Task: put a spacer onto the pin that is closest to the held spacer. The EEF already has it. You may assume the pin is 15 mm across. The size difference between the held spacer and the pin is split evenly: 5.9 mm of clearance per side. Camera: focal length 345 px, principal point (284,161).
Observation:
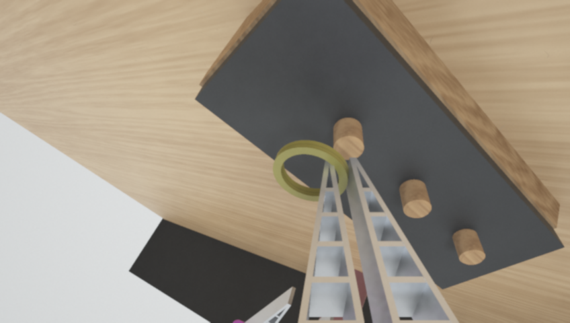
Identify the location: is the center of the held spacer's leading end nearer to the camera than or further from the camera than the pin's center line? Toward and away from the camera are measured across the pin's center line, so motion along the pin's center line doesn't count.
nearer
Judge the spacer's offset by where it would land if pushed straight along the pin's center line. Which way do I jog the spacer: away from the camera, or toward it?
away
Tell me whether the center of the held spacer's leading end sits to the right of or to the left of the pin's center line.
left
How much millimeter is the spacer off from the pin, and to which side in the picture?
17.4 mm to the left
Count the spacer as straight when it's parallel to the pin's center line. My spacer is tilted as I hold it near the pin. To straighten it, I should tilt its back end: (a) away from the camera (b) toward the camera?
b
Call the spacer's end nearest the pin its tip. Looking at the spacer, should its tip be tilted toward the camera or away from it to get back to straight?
away
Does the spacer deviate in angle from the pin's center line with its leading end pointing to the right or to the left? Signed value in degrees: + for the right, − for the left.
+9.1
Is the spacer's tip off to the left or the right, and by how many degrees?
The right, 9.1°
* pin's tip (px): (348,150)
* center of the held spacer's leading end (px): (311,168)
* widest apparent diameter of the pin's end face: 25 px
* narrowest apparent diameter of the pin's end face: 19 px
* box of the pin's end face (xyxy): [336, 140, 361, 159]
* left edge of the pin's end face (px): (336,149)
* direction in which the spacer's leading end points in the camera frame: [0.26, -0.68, 0.69]
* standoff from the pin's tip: 16.0 mm
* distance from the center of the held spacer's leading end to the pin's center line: 17.5 mm
